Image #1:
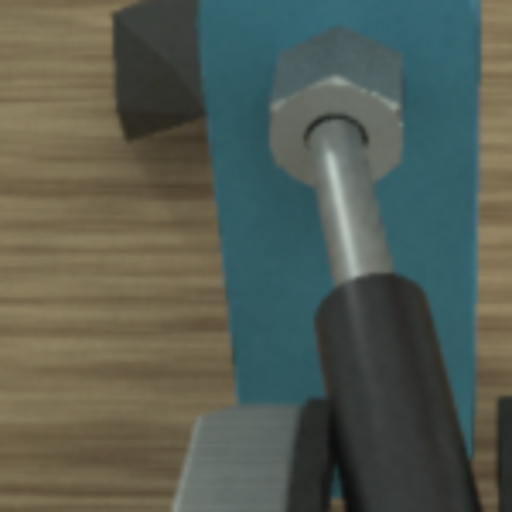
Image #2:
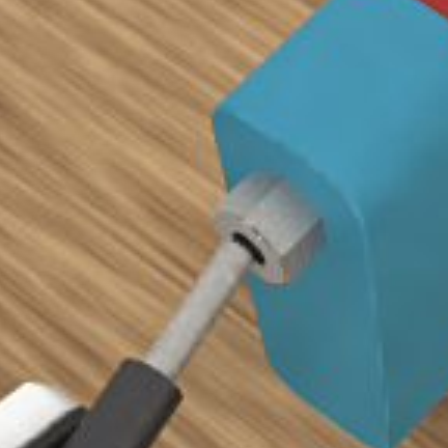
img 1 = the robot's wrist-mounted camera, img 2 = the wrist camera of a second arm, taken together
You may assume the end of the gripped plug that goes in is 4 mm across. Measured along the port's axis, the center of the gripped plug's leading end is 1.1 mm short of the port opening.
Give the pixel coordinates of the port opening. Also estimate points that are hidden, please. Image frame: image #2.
(249, 248)
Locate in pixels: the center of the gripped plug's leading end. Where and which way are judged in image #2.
(240, 249)
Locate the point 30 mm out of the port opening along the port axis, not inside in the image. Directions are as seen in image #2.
(54, 442)
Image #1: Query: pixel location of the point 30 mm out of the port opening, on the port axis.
(300, 482)
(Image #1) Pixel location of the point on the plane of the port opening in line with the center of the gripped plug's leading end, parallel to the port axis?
(334, 126)
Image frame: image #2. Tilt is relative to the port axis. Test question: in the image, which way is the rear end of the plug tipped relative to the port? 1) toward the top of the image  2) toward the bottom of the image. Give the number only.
2
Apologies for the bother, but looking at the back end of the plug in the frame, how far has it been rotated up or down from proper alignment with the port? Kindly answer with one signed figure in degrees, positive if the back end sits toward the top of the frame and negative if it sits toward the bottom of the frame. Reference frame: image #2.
-10°
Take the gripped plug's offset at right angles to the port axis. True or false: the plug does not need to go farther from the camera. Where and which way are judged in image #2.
False
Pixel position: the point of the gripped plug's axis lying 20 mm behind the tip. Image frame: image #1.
(377, 340)
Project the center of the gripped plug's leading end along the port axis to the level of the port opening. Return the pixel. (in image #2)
(247, 242)
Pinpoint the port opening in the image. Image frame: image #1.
(336, 138)
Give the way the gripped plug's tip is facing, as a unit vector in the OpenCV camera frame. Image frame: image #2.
[0.46, -0.82, 0.35]
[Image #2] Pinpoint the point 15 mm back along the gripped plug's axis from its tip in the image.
(167, 358)
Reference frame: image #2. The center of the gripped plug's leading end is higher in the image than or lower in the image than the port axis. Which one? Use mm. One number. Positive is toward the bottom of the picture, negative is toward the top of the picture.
-0.6
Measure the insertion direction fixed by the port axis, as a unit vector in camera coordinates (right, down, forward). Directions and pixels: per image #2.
[0.63, -0.71, 0.31]
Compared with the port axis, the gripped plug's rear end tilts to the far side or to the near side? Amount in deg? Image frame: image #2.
Near side, 5°
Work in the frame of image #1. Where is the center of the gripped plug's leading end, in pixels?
(333, 136)
